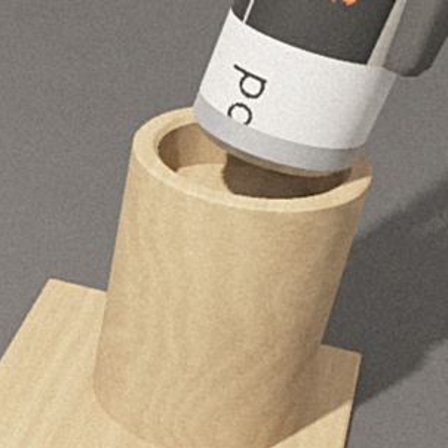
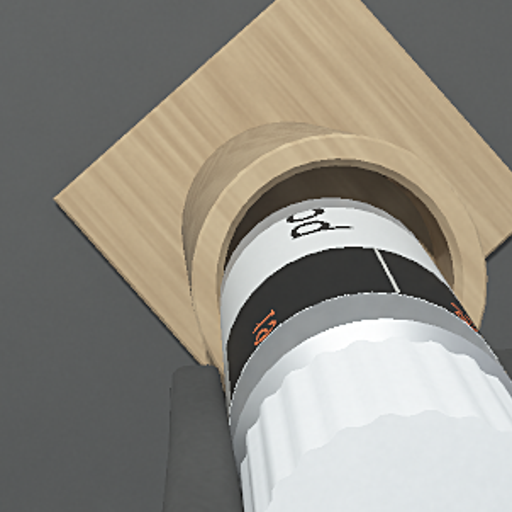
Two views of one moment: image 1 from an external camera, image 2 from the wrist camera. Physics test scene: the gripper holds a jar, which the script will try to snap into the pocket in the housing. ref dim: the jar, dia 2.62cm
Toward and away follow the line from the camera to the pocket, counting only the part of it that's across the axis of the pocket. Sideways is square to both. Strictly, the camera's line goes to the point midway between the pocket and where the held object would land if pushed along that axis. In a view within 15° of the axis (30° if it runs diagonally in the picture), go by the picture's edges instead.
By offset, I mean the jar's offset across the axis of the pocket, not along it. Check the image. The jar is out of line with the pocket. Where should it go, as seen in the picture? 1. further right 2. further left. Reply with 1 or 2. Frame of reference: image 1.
2
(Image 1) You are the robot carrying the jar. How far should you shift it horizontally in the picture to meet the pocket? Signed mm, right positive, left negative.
-2 mm
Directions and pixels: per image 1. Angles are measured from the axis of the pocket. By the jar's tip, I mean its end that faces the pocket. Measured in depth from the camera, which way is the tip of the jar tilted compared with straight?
Toward the camera
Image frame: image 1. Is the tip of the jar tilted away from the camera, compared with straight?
No
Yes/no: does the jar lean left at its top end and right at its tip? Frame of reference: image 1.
no
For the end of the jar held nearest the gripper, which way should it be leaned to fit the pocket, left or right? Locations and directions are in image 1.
left
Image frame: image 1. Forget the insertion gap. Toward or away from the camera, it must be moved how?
Away from the camera
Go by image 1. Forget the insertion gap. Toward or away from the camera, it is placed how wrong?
Too much toward the camera
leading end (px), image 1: x=267, y=144
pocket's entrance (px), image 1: x=250, y=153
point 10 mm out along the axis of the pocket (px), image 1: x=264, y=95
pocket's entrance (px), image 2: x=340, y=283
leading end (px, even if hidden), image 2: x=325, y=295
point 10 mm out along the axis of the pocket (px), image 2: x=356, y=300
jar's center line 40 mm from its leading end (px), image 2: x=390, y=485
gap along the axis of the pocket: 2 mm
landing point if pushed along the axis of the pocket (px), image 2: x=322, y=292
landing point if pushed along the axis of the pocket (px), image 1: x=264, y=157
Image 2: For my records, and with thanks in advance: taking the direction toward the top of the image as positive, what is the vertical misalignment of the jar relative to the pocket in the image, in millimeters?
-1 mm
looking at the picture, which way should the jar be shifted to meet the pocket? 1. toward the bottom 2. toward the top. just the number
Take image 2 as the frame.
2
